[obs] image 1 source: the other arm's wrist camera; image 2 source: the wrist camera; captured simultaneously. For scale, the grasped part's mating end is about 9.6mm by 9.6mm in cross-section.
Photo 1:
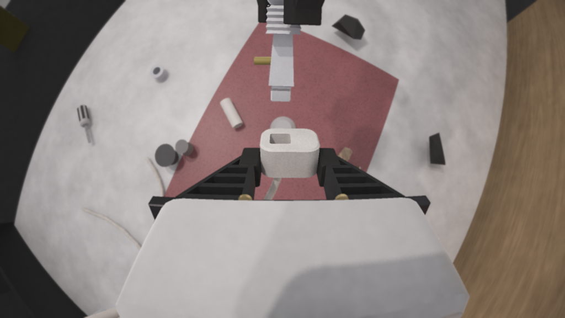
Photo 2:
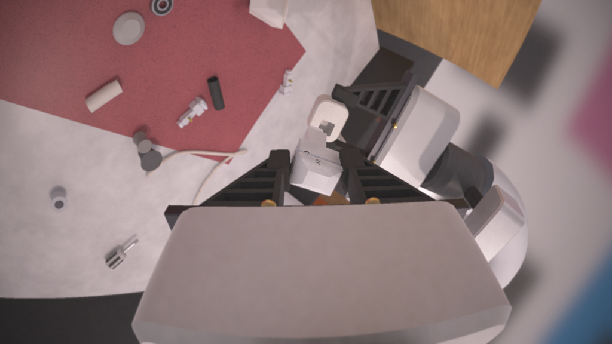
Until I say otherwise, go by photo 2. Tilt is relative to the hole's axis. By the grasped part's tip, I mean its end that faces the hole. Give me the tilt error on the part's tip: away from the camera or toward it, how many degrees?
Away from the camera, 2.3°
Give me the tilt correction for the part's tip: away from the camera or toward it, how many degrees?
Toward the camera, 2.3°
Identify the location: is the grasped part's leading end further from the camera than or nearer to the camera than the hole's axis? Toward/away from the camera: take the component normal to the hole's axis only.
nearer
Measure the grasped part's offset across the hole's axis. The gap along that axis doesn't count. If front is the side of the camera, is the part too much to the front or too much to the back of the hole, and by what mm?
Too much to the front, 5 mm.
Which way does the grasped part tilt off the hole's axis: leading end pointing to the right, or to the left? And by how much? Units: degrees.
right, 0.8°
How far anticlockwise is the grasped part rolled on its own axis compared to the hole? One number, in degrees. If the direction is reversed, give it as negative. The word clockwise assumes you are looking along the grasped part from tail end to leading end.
+0.6
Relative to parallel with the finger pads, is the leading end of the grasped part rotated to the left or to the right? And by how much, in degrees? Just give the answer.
right, 1.2°
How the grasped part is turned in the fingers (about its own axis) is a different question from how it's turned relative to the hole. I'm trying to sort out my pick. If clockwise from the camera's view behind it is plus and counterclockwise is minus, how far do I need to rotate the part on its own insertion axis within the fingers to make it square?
-21.9°
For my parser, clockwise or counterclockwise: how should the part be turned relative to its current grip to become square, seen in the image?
counterclockwise
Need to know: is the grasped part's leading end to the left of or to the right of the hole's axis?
left
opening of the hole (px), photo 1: (280, 138)
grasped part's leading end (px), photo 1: (280, 98)
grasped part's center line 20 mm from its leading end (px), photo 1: (281, 59)
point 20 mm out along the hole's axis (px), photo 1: (280, 101)
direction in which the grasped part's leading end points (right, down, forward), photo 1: [-0.04, 0.84, 0.54]
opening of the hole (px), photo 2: (325, 128)
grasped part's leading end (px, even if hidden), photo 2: (313, 133)
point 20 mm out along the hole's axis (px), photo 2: (328, 140)
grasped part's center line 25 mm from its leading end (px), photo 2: (314, 150)
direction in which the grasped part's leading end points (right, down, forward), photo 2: [0.01, -0.51, 0.86]
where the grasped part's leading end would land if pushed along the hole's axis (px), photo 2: (312, 123)
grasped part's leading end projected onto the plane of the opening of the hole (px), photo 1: (280, 129)
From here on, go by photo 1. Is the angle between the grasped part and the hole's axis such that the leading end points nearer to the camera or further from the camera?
nearer
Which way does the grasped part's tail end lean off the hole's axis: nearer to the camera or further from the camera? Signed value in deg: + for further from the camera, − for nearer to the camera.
+1.9
